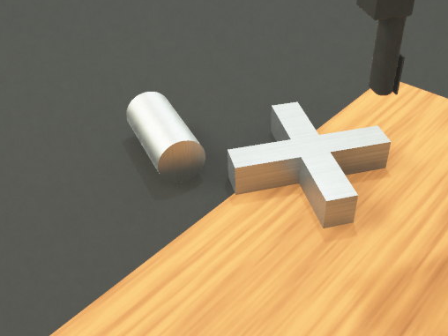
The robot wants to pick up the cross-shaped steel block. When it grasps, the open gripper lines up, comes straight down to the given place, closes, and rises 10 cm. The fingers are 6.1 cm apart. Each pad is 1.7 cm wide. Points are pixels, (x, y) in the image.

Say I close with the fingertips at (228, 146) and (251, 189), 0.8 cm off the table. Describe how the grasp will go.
It swings in the fingers, since they grip too far from its center of mass.
